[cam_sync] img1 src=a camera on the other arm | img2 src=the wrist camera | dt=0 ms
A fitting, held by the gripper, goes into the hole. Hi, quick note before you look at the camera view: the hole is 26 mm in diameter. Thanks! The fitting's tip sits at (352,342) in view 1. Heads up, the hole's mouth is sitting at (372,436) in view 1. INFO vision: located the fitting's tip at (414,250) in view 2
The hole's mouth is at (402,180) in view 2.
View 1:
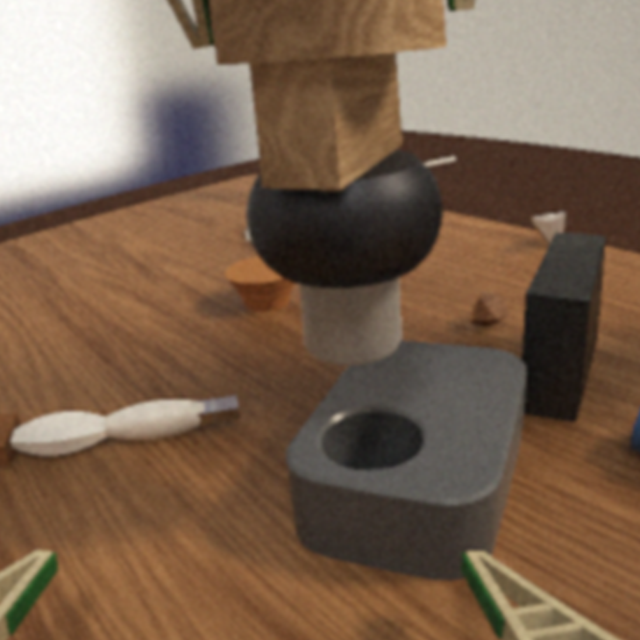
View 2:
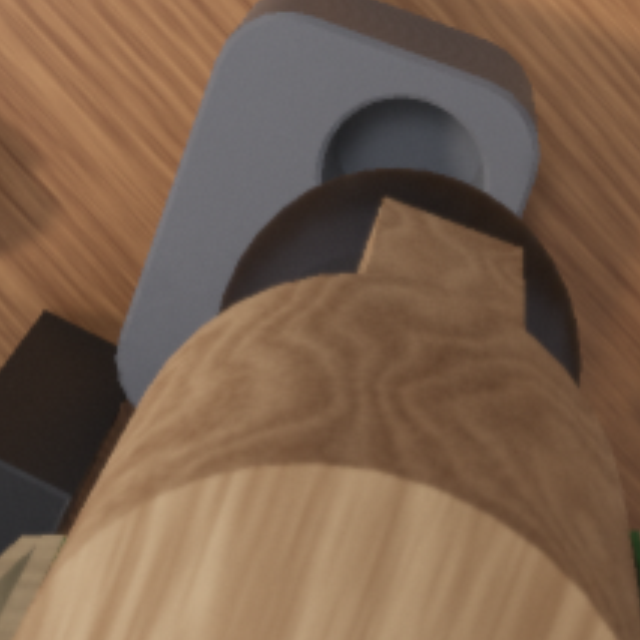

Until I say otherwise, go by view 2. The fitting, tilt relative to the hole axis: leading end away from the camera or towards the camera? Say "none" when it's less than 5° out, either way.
none
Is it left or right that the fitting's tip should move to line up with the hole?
Left
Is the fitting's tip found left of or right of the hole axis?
Right
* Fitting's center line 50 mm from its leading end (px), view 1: (337,127)
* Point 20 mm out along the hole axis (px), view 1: (368,368)
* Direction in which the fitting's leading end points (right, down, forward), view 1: [0.10, 0.94, 0.33]
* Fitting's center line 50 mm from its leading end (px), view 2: (382,436)
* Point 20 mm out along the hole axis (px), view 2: (393,227)
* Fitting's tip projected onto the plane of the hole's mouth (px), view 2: (423,183)
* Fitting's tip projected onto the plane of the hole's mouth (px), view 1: (358,435)
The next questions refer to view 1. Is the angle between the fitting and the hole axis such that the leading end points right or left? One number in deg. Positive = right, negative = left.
-0.6
